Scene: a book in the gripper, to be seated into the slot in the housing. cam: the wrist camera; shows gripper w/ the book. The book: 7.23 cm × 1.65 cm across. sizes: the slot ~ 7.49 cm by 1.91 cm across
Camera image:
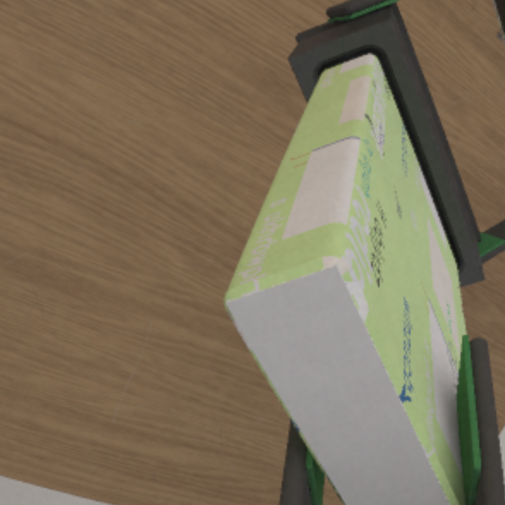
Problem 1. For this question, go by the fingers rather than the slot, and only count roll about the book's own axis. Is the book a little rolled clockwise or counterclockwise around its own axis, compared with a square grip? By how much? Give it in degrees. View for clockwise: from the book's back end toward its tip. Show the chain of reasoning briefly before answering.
Across its tip, its midline runs from (369, 183) to (416, 167)
Square in the fingers, that would run from (367, 175) to (418, 176)
So it's rolled about 21° counterclockwise
So: Counterclockwise, 21 deg
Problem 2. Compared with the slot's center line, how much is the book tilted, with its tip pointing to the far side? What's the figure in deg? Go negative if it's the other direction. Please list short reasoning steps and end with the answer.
If it were straight, the book would be seen about 21° from end-on
It's seen about 21° from end-on
Its back end leans 21 - 21 = 0°
So: 0
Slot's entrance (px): (393, 175)
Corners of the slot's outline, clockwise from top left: (312, 68), (378, 44), (464, 271), (406, 289)
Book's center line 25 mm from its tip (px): (392, 211)
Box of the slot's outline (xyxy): [312, 44, 464, 289]
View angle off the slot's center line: 21 deg
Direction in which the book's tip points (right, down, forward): [0.01, -0.57, 0.82]
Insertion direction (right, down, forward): [0.01, -0.57, 0.82]
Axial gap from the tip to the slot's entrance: 0.2 mm
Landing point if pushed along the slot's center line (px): (393, 175)
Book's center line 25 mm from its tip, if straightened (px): (392, 211)
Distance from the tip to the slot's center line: 0.2 mm
